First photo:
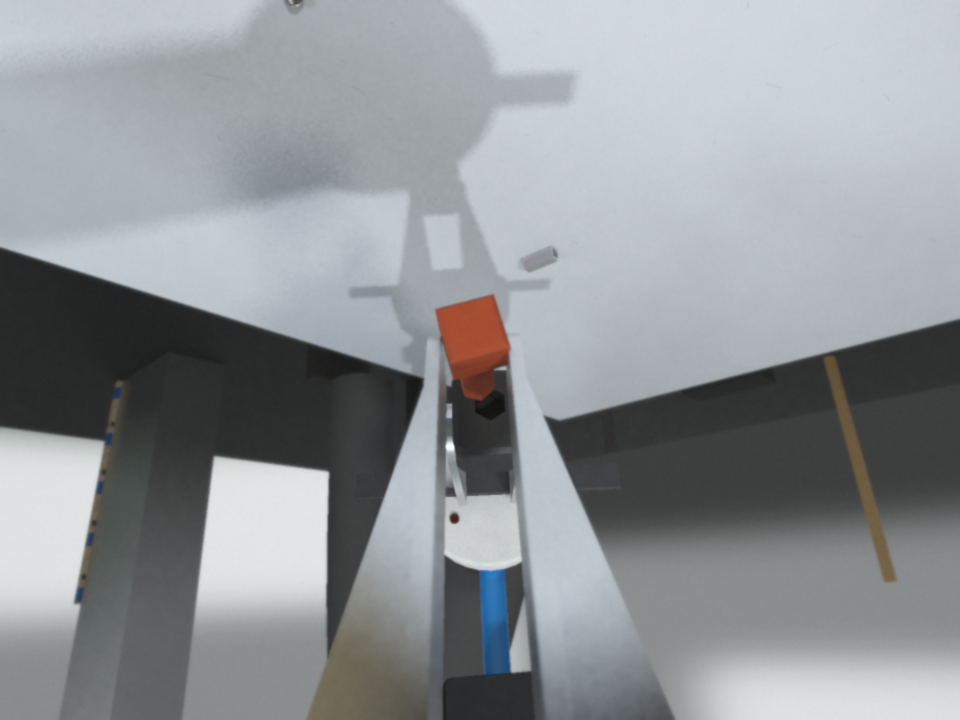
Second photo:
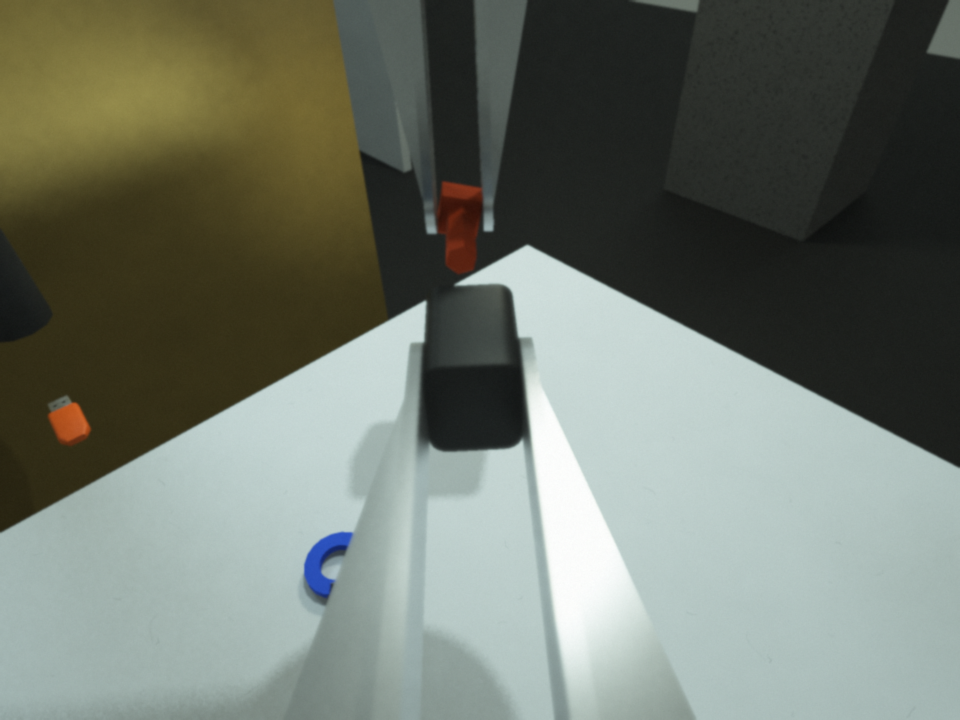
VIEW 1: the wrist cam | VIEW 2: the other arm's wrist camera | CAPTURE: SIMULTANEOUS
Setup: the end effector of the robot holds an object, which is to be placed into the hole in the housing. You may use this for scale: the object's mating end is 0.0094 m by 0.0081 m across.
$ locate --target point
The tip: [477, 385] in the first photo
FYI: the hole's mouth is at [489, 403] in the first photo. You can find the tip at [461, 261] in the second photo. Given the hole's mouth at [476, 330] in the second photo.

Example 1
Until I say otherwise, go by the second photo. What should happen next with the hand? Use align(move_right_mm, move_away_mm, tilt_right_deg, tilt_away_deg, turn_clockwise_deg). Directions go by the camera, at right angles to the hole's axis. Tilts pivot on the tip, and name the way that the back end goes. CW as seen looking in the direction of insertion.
align(3.5, 3.3, 0, -1, 13)
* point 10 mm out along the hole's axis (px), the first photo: [489, 393]
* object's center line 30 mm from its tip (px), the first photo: [473, 339]
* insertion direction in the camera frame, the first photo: [0.02, 0.37, 0.93]
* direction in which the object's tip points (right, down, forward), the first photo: [0.03, 0.37, 0.93]
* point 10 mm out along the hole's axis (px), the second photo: [475, 307]
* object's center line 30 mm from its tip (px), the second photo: [459, 211]
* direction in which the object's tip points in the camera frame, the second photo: [0.04, 0.66, -0.75]
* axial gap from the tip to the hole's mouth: 27.4 mm
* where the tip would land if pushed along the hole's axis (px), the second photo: [462, 321]
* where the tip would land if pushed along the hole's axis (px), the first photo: [479, 414]
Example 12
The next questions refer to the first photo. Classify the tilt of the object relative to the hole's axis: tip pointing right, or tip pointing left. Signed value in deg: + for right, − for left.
0.5
